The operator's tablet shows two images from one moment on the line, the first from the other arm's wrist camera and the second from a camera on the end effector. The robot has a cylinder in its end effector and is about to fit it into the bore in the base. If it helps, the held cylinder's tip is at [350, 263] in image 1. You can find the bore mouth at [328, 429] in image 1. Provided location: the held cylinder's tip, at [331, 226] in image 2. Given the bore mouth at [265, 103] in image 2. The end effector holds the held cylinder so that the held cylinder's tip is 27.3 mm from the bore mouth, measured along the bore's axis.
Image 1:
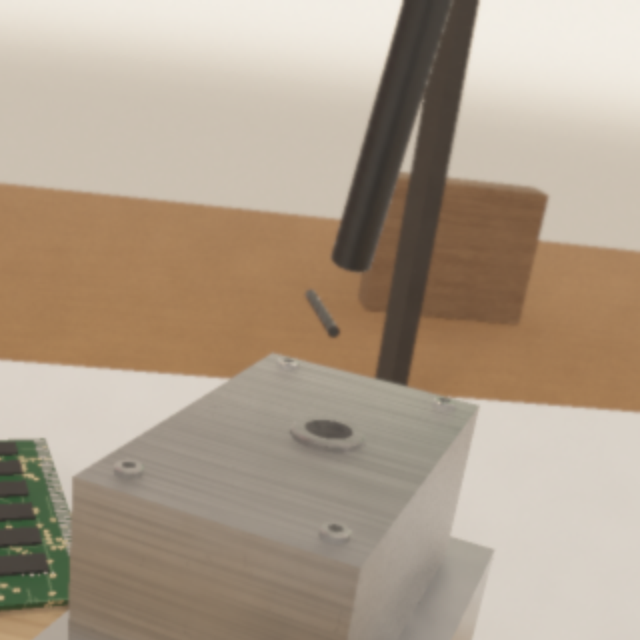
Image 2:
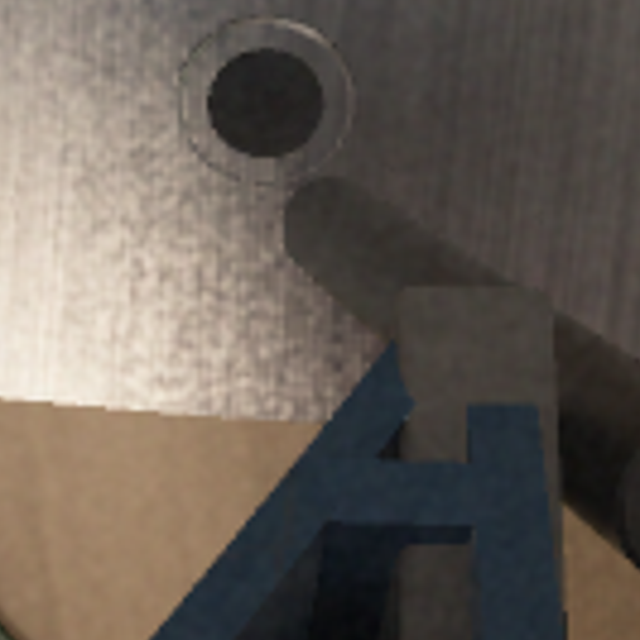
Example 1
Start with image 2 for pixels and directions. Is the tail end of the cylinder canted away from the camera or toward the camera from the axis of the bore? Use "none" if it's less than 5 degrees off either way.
Toward

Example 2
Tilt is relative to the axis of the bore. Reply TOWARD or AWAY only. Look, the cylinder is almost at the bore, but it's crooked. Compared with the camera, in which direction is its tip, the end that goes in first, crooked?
AWAY

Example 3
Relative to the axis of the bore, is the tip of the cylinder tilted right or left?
Left

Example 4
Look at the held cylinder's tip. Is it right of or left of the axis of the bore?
Right

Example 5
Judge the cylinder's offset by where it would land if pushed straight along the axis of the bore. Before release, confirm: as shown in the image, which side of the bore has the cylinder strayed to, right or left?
Right
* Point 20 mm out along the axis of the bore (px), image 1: [347, 307]
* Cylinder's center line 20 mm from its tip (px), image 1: [390, 125]
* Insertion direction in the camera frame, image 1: [-0.12, 0.89, 0.44]
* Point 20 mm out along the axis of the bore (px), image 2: [270, 191]
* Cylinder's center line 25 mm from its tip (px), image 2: [429, 301]
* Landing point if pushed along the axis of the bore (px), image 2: [315, 102]
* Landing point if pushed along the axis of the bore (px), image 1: [323, 436]

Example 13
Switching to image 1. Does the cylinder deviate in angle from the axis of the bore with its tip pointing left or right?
Left

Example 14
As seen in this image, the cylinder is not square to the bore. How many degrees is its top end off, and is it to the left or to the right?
7 degrees, to the right
